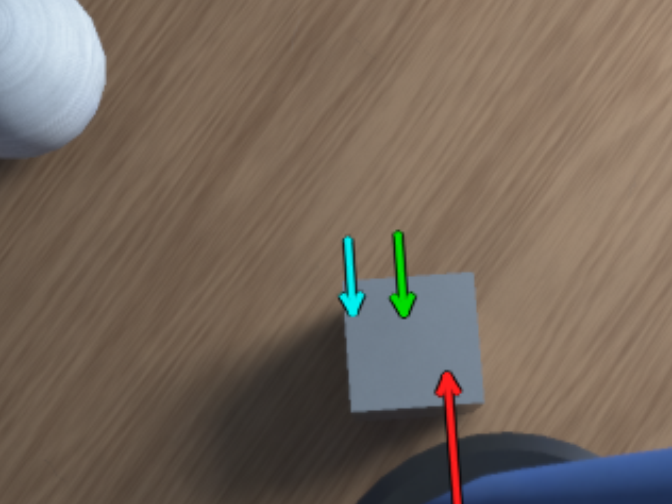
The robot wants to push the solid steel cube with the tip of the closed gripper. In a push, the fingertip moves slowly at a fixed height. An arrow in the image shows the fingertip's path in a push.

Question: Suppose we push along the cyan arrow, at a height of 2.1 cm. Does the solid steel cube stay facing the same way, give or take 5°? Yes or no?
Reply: No
